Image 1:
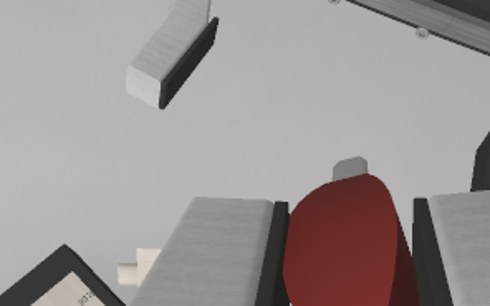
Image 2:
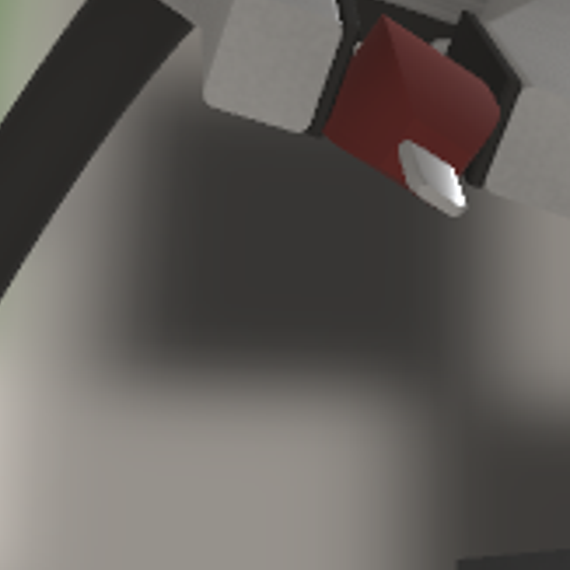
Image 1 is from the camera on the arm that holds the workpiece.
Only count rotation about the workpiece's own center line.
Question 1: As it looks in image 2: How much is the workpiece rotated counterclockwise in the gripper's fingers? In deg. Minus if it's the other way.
-15

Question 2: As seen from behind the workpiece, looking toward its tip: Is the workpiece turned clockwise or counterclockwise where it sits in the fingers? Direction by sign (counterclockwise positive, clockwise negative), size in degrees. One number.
15
